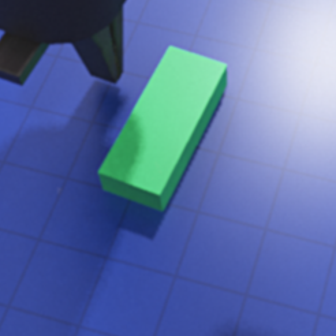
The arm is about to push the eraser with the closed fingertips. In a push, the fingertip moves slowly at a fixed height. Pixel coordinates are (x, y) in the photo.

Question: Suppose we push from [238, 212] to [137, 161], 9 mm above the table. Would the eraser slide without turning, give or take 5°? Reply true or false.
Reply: false
